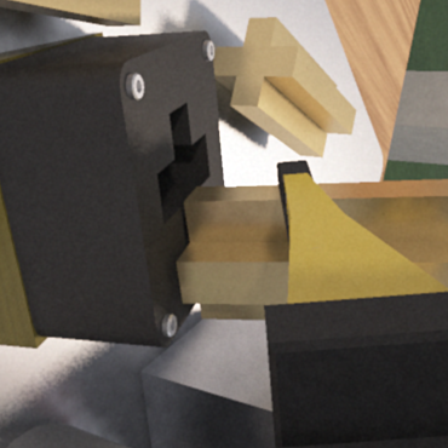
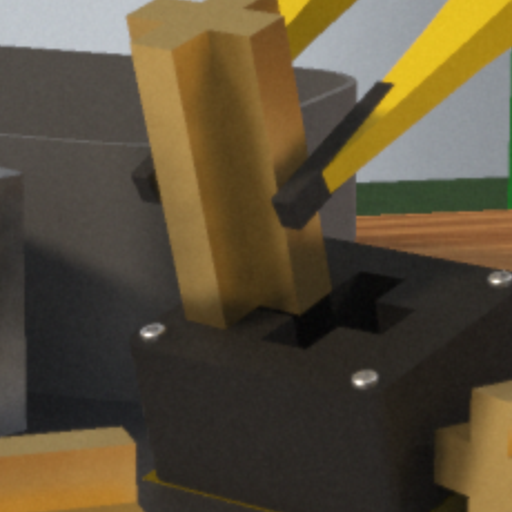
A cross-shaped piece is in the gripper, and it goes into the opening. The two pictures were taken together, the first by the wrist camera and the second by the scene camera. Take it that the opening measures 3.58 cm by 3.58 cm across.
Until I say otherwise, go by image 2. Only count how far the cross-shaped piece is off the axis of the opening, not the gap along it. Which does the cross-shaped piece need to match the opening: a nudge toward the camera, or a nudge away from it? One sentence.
It needs a nudge toward the camera.

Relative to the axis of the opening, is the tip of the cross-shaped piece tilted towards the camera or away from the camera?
away

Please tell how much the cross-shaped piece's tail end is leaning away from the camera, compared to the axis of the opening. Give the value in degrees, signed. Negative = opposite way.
-3

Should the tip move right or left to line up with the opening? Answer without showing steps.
right

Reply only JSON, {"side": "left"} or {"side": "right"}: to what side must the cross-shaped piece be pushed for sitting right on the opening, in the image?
{"side": "right"}
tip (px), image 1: (199, 253)
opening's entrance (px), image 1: (186, 175)
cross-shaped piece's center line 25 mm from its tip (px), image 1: (289, 253)
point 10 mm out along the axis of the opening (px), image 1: (223, 175)
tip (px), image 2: (255, 288)
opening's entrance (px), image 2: (334, 309)
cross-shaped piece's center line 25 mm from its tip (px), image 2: (237, 189)
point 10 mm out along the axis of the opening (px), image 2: (327, 268)
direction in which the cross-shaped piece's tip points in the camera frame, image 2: [0.10, 0.89, 0.44]
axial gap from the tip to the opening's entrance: 1.1 mm
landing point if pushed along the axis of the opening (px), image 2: (256, 292)
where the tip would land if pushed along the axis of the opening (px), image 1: (195, 253)
